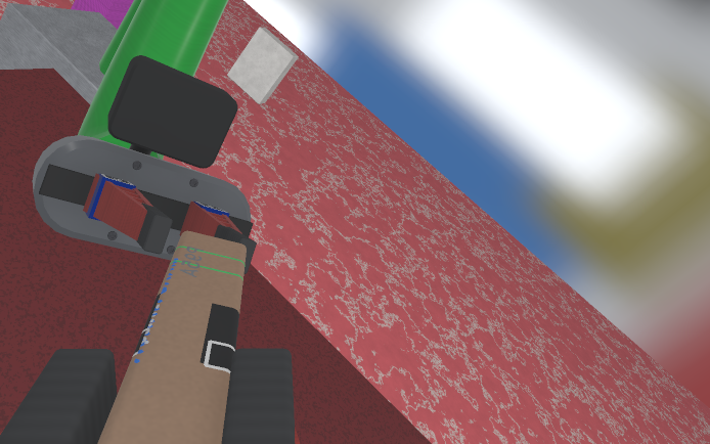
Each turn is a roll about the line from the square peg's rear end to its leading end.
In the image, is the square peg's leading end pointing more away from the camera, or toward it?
away
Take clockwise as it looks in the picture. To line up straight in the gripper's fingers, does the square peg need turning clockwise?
no
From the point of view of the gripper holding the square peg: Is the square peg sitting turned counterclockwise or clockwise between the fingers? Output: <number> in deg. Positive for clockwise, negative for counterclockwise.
14.8
